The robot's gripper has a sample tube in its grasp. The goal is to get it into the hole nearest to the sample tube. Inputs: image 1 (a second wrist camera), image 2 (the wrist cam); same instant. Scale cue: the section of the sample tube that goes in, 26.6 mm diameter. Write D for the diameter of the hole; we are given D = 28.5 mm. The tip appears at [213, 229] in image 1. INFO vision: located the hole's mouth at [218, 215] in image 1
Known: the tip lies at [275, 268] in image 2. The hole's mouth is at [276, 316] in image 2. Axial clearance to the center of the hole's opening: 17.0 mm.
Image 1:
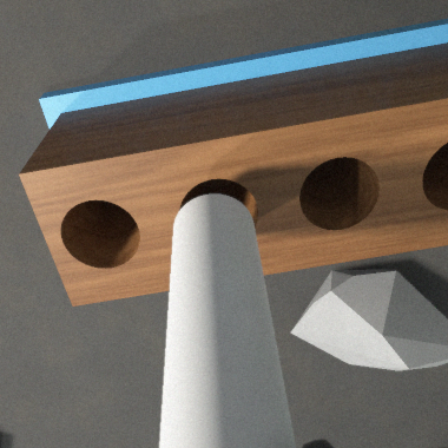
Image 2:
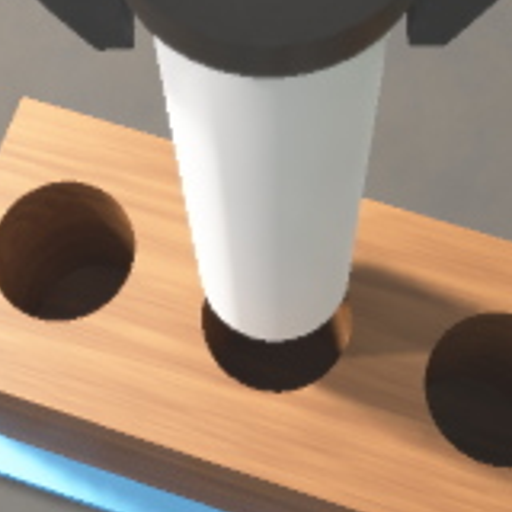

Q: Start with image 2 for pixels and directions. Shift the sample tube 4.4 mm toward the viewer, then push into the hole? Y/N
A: Yes. It's already straight, so go ahead.
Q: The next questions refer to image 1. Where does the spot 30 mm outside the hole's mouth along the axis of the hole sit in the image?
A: [221, 259]
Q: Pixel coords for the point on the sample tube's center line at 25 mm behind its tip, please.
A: [216, 271]
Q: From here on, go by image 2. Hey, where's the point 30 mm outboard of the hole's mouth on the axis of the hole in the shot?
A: [275, 270]
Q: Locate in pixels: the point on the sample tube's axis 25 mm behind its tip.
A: [274, 224]
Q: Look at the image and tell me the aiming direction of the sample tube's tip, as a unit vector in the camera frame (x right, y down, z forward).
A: [0.02, 0.44, 0.90]
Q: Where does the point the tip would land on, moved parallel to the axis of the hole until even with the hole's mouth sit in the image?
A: [275, 294]
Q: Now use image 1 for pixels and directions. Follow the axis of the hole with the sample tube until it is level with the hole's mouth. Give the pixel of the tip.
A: [212, 206]
